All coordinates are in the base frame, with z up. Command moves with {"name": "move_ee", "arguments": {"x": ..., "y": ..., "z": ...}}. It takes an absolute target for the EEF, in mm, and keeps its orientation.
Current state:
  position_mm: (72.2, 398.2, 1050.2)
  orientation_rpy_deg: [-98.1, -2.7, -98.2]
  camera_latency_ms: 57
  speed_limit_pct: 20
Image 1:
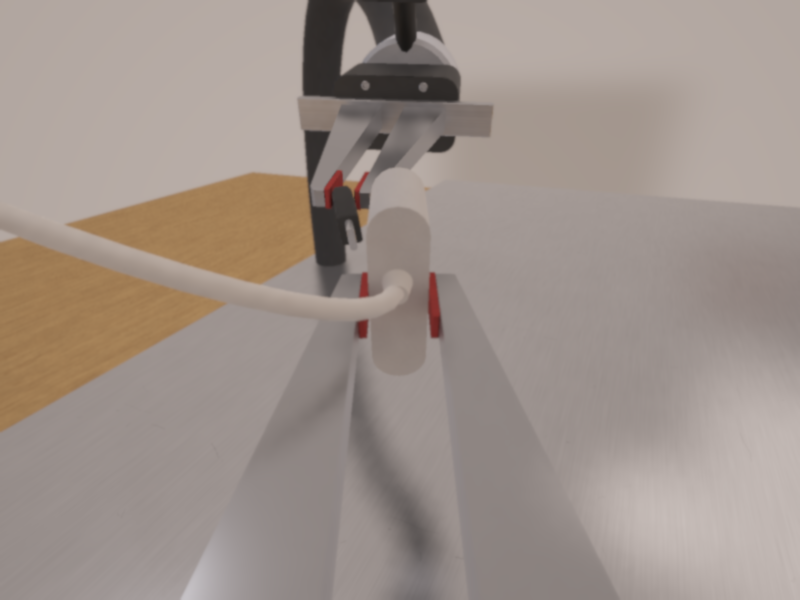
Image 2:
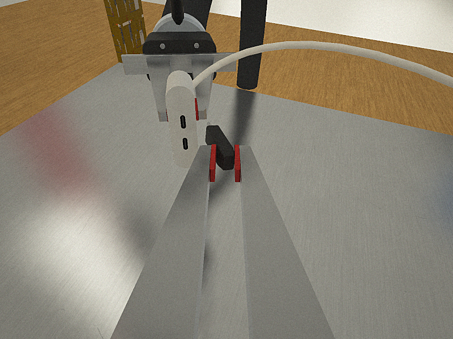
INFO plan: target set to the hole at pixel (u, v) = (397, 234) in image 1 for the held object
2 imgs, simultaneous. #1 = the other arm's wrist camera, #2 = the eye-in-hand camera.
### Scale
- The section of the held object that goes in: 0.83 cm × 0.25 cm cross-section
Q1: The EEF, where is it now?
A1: (72.2, 398.2, 1050.2)
